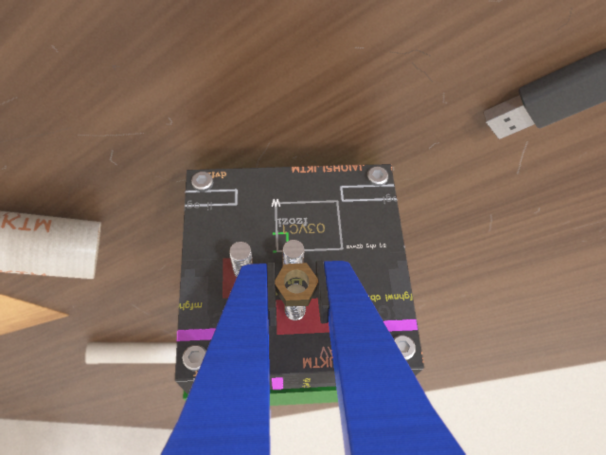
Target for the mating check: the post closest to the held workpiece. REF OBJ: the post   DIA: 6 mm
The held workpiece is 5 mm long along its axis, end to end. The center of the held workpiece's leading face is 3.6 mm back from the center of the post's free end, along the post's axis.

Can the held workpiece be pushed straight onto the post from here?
Yes. It's lined up and straight, so slide it straight on.
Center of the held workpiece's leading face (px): (296, 288)
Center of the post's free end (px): (296, 293)
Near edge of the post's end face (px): (295, 304)
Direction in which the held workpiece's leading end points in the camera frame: [-0.03, 0.46, 0.89]
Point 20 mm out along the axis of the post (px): (297, 263)
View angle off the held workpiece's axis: 21 deg
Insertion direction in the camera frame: [-0.03, 0.46, 0.89]
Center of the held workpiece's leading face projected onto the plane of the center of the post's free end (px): (295, 293)
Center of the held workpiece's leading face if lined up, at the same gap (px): (296, 289)
